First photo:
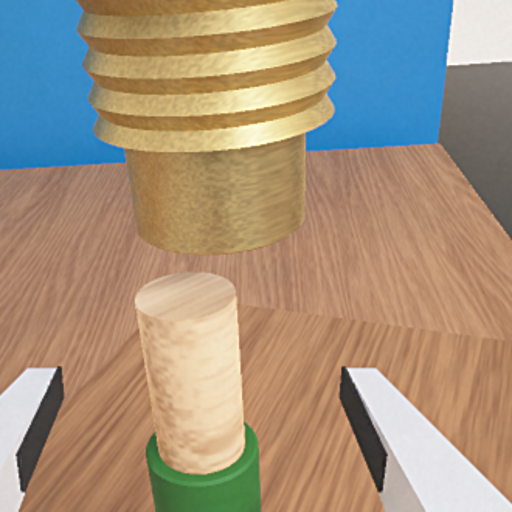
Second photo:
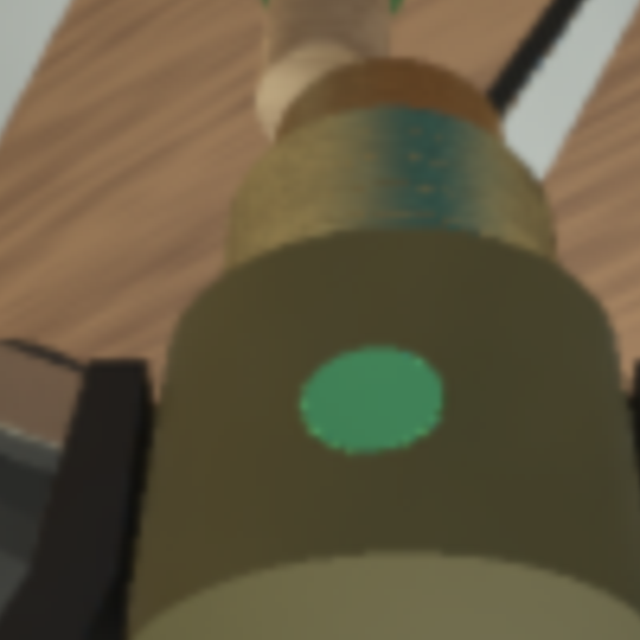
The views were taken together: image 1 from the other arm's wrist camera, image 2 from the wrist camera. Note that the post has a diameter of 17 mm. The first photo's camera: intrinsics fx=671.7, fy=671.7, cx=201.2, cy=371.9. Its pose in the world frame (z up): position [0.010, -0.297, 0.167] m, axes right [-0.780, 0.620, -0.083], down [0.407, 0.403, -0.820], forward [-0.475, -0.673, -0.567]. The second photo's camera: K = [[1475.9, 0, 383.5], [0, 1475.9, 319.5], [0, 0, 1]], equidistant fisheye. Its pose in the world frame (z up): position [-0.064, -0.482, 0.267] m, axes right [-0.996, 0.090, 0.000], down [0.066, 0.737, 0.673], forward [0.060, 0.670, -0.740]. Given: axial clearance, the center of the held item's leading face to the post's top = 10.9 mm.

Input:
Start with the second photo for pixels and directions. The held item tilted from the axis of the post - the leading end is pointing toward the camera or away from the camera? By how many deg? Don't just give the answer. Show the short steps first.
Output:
Leading end at x=390, y=154
50 mm back along its center line: x=391, y=469
If it were straight, that would be at x=391, y=469
The difference has a component of 0.0 px away from the camera
At about 7.14 px/mm, that's 0.0 / 7.14 = 0.0 mm
Its tail end leans asin(0.0 / 50) = 0° that way
Answer: 0°
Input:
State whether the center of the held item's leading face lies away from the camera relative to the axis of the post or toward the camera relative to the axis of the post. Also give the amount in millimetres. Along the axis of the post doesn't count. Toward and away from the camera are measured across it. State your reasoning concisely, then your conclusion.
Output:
The second photo: leading end at x=390, y=154, post at x=324, y=105
The first photo: leading end at x=219, y=219, post at x=185, y=294
Let g be the gap along the axis, d the offset away from the second photo's camera, and s the offset to the right in the second photo
s ≈ 8.2 mm
In the second photo it looks 5.4 mm out along the axis: 0.56 g + 0.83 d - 0.03 s = 5.4
In the first photo it looks 11.6 mm out along the axis: 0.88 g - 0.41 d + 0.21 s = 11.6
Solving: g = 11.0 mm, d = -0.6 mm
Answer: Toward, 0.6 mm
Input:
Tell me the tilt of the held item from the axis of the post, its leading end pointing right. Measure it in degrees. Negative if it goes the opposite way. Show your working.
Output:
Leading end at x=390, y=154
50 mm back along its center line: x=391, y=469
If it were straight, that would be at x=391, y=469
The difference has a component of 0.0 px left
At about 10.68 px/mm, that's 0.0 / 10.68 = 0.0 mm
Its tail end leans asin(0.0 / 50) = 0° that way
Answer: 0
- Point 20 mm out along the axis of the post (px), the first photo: x=172, y=178
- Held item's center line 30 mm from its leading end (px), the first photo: x=205, y=15
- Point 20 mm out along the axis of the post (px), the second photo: x=318, y=202
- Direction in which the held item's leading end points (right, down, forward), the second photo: [0.00, -0.67, 0.74]
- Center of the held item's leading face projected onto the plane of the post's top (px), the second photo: x=389, y=103
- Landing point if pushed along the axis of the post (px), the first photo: x=224, y=279
